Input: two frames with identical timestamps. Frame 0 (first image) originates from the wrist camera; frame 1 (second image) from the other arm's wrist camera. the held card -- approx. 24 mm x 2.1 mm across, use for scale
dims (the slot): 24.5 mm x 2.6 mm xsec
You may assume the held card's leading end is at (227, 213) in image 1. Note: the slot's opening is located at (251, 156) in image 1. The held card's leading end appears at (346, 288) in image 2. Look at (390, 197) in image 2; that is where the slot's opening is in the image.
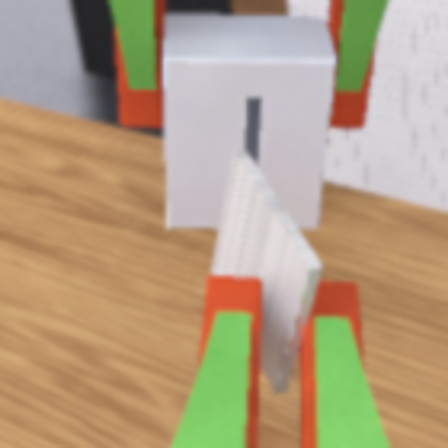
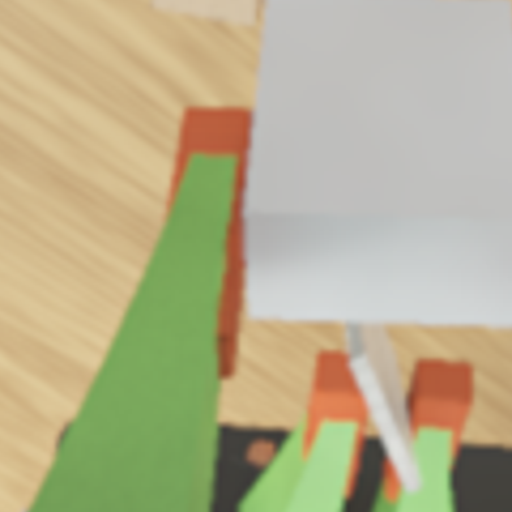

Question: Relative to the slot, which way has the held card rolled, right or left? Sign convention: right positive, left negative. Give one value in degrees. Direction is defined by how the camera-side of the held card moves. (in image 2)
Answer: +9
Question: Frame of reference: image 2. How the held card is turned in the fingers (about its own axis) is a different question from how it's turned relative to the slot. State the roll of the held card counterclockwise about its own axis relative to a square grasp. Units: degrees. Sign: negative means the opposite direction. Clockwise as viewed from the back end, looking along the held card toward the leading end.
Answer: -8
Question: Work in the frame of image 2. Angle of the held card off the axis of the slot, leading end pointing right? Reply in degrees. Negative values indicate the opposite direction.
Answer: -16
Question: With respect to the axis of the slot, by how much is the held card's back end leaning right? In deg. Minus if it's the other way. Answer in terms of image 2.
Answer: +16
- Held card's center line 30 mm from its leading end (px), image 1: (292, 325)
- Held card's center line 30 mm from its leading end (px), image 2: (398, 414)
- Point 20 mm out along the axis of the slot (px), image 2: (383, 298)
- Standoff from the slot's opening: 18.0 mm
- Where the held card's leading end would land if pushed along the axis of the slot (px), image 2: (349, 196)
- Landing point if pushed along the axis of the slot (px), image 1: (224, 156)
